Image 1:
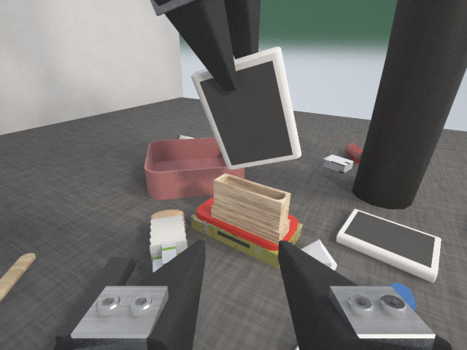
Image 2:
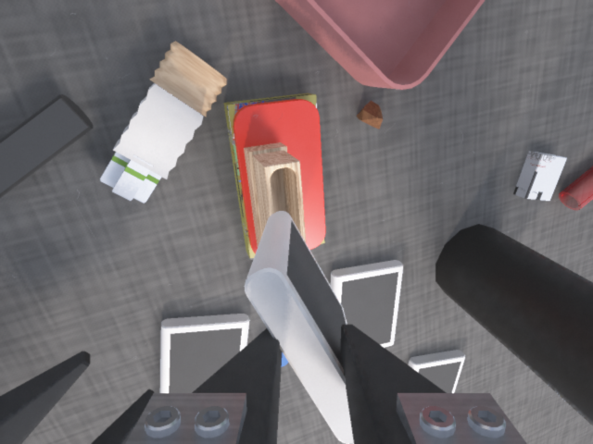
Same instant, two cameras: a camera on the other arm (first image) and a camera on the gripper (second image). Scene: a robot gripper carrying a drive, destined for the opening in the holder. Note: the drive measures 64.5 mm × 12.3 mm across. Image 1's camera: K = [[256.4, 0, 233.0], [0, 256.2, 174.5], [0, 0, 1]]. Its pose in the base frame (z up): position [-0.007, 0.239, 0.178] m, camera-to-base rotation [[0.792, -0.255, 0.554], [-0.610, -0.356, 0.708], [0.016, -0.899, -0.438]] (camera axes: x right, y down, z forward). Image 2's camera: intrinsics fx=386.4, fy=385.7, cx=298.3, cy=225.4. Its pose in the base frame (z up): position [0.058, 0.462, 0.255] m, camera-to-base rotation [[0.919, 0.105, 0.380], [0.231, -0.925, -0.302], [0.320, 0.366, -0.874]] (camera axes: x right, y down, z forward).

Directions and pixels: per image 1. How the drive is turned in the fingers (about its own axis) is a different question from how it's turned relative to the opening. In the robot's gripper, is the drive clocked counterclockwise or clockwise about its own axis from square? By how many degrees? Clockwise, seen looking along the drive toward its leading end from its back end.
Counterclockwise, 29°

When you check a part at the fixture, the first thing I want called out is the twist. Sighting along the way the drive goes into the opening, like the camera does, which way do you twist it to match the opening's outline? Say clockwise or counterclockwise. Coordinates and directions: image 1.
clockwise

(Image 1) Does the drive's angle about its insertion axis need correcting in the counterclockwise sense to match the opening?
No.

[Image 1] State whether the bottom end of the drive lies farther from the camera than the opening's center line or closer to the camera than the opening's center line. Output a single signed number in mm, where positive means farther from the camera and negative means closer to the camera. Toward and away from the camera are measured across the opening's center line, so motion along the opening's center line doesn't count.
-5.5

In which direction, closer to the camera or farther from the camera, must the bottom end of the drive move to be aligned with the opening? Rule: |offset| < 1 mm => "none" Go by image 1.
Farther

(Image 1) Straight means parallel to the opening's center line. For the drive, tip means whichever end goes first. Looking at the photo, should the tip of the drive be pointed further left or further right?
It should be pointed further left.

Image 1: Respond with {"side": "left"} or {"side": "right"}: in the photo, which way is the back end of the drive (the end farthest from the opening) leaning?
{"side": "left"}

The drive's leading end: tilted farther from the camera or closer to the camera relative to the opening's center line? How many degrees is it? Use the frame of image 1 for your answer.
Farther, 11°

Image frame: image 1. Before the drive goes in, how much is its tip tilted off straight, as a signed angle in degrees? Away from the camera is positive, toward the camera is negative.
+11°

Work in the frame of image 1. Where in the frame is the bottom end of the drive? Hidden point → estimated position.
(263, 161)

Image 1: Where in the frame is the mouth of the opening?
(250, 186)

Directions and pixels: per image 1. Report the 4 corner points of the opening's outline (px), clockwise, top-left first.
(217, 179), (225, 174), (287, 193), (280, 200)

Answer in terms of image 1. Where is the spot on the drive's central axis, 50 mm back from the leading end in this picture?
(247, 107)

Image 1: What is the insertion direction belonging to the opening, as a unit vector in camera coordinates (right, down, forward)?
[-0.02, 0.90, 0.44]

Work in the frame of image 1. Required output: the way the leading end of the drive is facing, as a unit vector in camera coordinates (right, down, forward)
[0.31, 0.78, 0.55]

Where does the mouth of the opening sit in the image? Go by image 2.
(288, 226)

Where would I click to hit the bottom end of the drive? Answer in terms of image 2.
(306, 267)

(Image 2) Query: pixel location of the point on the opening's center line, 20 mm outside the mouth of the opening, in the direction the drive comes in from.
(300, 240)

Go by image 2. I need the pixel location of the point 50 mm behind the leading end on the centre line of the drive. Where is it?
(308, 311)

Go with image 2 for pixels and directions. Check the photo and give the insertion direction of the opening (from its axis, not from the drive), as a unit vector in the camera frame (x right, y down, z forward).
[-0.32, -0.37, 0.87]

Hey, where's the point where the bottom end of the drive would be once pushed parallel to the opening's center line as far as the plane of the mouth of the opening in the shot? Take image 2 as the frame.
(289, 244)

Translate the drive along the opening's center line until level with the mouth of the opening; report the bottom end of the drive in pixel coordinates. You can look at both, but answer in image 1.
(261, 189)
